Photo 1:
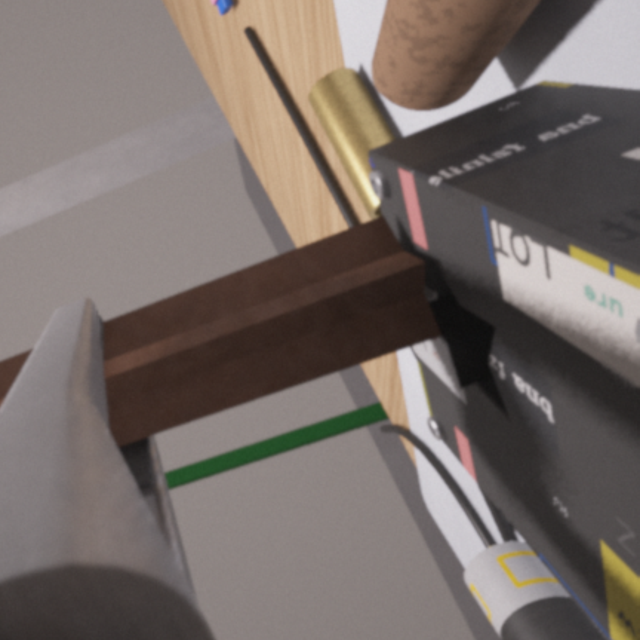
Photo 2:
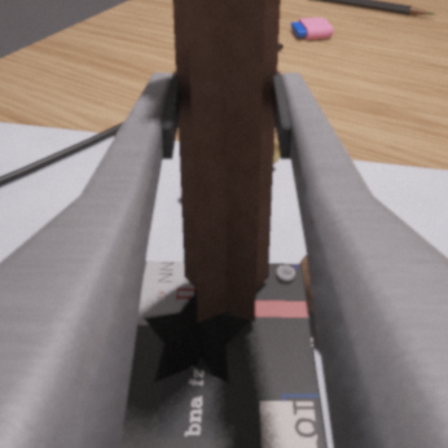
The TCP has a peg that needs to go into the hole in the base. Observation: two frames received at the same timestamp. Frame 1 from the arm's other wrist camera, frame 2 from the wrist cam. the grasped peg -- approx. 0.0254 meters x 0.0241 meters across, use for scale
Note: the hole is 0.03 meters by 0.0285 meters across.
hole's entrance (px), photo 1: [459, 338]
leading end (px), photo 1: [406, 278]
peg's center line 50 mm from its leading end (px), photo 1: [167, 365]
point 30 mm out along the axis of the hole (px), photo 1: [298, 393]
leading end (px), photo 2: [226, 288]
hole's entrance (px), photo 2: [196, 334]
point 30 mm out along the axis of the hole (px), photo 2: [193, 250]
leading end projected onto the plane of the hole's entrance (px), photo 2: [226, 294]
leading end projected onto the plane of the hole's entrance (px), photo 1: [417, 274]
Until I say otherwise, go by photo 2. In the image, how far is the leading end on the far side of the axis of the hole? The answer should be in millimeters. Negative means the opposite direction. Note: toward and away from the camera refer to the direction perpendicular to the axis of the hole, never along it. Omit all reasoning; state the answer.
12.3
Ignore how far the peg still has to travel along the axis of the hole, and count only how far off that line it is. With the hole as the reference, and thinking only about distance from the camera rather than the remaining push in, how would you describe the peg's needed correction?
Closer to the camera
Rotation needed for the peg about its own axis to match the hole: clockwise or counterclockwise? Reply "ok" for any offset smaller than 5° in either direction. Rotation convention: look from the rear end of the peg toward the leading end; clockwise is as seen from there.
ok
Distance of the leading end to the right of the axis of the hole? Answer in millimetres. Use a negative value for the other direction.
8.8
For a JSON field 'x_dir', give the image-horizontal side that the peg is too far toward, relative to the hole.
right
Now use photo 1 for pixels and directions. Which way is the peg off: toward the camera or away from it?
Away from the camera, 6.4 mm.
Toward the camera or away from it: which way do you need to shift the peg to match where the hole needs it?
Toward
